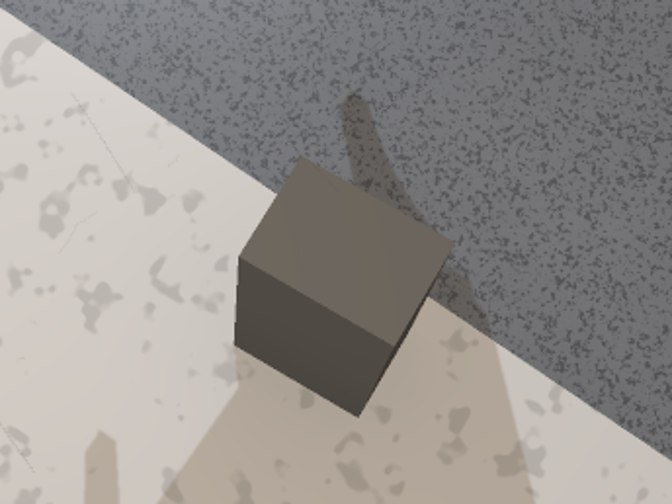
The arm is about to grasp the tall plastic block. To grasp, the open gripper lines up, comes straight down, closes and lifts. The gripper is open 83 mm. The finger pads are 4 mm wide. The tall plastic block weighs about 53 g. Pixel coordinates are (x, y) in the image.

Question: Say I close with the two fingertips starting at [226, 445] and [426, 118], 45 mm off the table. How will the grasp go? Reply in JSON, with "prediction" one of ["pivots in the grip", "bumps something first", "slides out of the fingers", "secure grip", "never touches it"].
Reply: {"prediction": "secure grip"}
